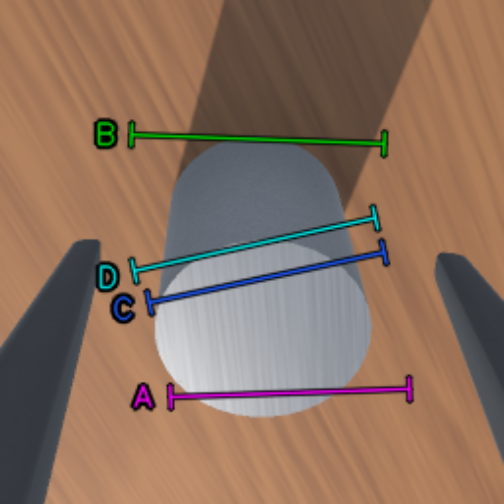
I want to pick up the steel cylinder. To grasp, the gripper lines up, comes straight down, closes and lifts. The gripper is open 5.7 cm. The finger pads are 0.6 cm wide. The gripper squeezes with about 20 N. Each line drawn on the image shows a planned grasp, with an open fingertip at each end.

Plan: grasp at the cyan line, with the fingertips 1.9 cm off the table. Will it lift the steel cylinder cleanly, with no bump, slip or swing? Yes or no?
Yes
